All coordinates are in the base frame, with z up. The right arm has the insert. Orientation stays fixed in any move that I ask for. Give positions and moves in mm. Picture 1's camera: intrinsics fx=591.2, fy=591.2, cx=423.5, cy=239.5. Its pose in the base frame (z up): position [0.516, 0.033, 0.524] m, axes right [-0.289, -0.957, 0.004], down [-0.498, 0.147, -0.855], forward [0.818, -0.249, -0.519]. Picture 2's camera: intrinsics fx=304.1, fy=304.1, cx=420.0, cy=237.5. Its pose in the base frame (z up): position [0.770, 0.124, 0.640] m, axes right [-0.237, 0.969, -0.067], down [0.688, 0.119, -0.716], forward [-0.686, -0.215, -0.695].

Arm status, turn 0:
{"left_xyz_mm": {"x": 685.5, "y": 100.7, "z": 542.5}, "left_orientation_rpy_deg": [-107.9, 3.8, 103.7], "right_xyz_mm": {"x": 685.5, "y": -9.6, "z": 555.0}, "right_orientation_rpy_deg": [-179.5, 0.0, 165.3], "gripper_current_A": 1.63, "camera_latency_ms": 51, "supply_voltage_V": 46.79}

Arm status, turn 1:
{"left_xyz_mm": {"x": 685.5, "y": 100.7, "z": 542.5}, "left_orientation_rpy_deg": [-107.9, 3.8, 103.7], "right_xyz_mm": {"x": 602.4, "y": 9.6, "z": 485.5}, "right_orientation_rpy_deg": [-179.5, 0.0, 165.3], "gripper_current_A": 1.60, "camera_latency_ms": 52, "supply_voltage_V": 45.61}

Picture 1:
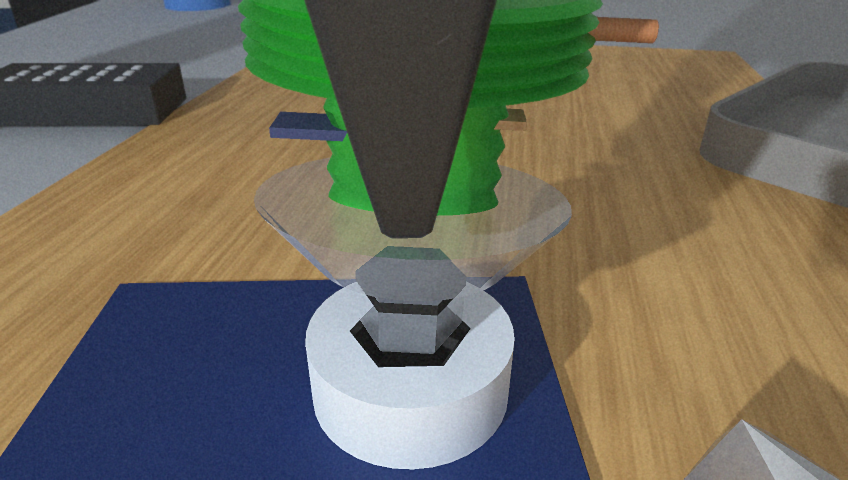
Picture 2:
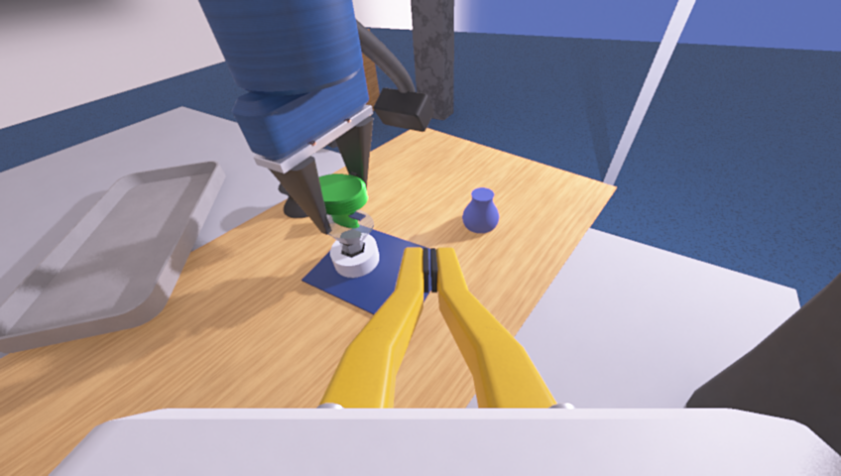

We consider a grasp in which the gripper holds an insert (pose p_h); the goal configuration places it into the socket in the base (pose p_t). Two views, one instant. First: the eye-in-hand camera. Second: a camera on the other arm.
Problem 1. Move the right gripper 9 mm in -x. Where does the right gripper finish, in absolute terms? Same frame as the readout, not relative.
{"x": 593.4, "y": 9.6, "z": 485.5}
